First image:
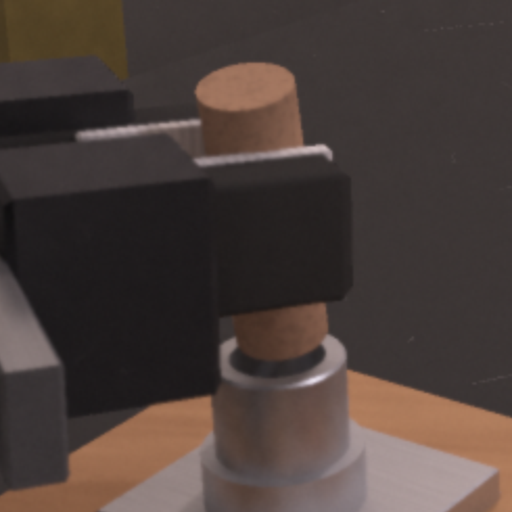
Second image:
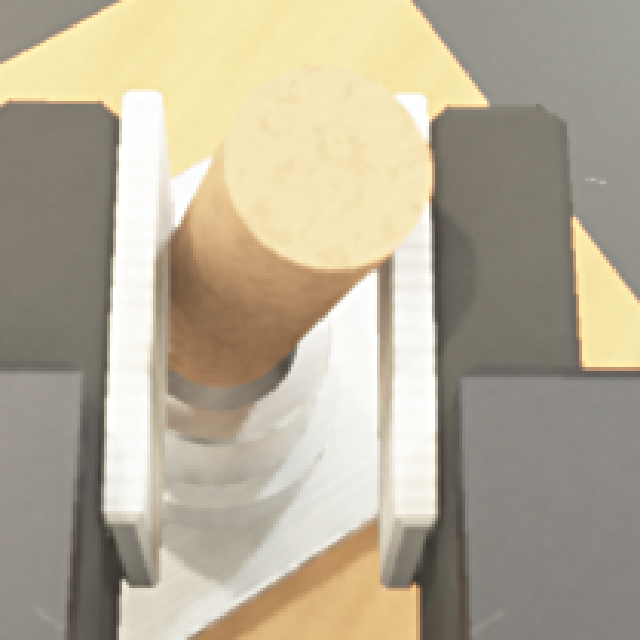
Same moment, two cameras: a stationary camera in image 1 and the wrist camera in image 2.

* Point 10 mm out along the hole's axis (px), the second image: (223, 290)
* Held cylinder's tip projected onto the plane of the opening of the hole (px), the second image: (219, 322)
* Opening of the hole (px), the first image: (277, 355)
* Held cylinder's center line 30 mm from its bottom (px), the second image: (300, 203)
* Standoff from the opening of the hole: 3 mm
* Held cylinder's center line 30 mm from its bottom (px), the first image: (253, 140)
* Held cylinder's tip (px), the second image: (220, 309)
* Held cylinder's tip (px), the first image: (282, 333)
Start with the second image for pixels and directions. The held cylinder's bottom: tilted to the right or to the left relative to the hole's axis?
Left
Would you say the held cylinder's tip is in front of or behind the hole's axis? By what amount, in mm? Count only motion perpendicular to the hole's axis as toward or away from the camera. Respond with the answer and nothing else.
Behind, 1 mm
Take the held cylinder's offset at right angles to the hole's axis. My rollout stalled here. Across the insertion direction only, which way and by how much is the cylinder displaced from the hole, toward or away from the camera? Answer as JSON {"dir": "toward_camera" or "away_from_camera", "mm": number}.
{"dir": "away_from_camera", "mm": 1}
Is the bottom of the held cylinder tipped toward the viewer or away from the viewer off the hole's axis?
Away
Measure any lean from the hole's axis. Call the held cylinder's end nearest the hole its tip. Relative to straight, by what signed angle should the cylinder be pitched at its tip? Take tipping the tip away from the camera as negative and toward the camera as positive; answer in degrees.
+5.6°
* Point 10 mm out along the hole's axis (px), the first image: (273, 288)
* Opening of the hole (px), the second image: (218, 332)
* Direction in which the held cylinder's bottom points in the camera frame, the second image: [-0.21, 0.26, 0.94]
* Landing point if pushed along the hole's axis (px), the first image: (283, 354)
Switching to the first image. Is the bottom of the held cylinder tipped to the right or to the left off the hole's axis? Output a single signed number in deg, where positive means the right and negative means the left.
4.0
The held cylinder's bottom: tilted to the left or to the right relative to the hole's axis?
Right
